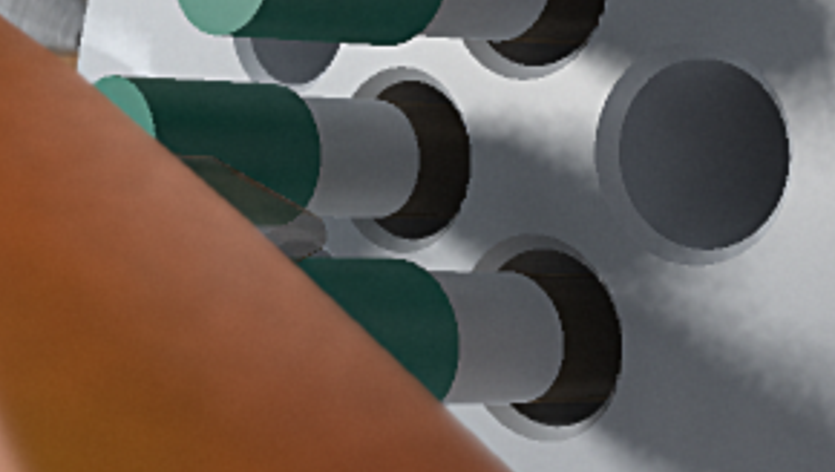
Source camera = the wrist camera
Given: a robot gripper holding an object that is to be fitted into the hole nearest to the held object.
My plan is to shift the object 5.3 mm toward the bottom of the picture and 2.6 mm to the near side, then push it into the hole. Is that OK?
Not yet. That move goes the wrong way. Shift the object 5.3 mm toward the top of the picture and 2.6 mm to the near side. Then slide it straight in.
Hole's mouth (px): (688, 153)
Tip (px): (313, 233)
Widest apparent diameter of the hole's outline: 192 px
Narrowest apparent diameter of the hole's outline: 169 px
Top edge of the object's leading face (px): (313, 214)
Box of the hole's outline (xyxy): [607, 57, 777, 249]
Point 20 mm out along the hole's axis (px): (425, 142)
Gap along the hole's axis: 25.6 mm
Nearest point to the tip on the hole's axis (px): (345, 139)
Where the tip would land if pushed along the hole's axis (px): (652, 239)
